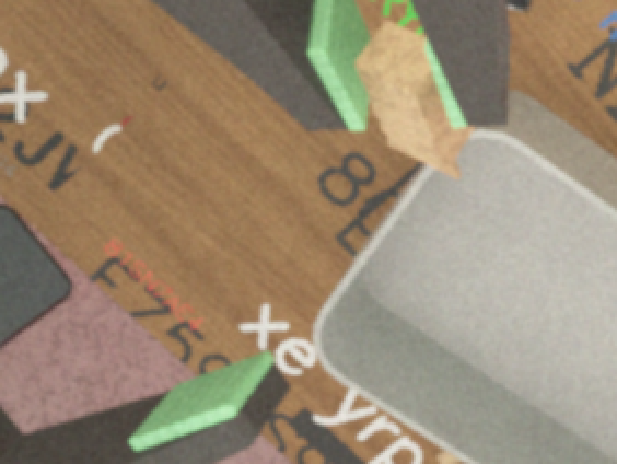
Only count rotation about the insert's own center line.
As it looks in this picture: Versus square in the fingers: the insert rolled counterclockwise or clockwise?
Clockwise
